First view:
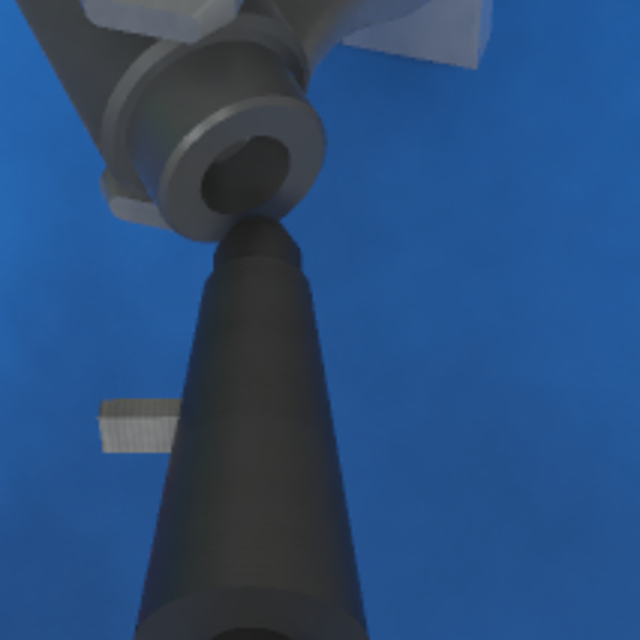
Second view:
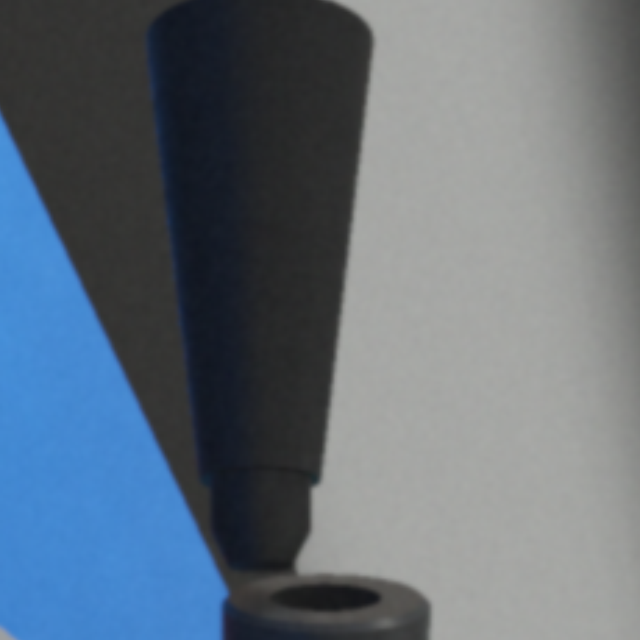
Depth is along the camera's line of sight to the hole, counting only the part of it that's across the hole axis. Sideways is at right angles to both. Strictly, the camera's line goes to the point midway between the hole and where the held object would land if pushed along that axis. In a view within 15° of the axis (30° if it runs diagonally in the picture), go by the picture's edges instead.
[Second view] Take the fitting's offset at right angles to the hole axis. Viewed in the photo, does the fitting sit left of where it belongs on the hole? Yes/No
Yes

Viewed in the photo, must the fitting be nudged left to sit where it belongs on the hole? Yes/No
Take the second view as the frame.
No

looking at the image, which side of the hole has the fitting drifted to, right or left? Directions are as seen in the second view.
left

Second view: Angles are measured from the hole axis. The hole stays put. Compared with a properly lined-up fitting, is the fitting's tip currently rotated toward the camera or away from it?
The tip is rotated 24° toward the camera.

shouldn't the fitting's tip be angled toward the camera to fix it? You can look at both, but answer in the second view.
no
